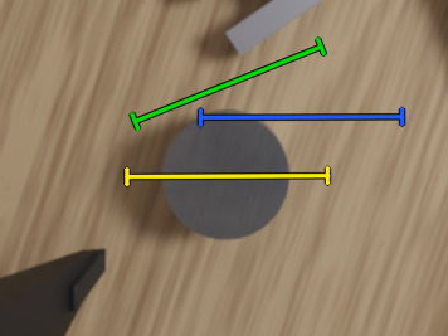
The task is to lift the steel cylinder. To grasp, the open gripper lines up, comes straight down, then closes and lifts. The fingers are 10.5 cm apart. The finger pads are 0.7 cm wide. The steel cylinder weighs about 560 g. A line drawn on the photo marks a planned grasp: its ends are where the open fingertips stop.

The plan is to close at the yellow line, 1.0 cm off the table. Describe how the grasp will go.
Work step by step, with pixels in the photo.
Open fingertips: [127, 176] and [327, 175]
Way in: clear.
The fingers overlap it by 1.3 cm from their tips.
Width at the pads: 6.2 cm
Once gripped, the pads press on it head-on.
Weight: about 560 g
Center of mass: [226, 171], 0.3 cm horizontally from the middle of where it's gripped
The pads can hold that.
Answer: It's held firmly, and lifts cleanly.
